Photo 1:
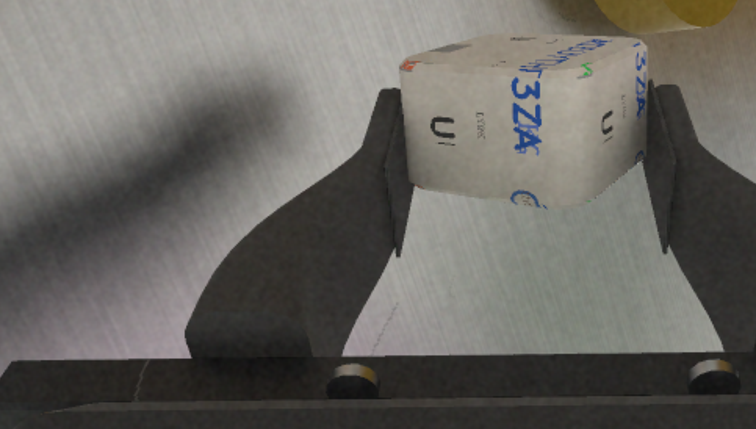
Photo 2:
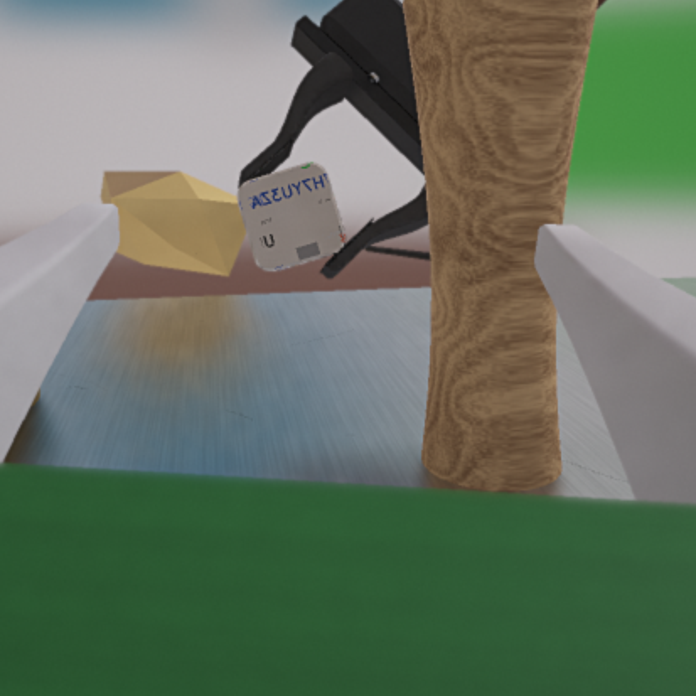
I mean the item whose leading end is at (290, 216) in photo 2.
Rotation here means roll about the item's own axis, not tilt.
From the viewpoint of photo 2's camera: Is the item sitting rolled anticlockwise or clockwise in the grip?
clockwise
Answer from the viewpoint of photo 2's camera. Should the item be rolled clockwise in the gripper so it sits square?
no
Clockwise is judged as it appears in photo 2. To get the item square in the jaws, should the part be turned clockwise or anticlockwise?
anticlockwise
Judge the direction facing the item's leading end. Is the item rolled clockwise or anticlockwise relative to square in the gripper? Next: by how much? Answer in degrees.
28.3° clockwise
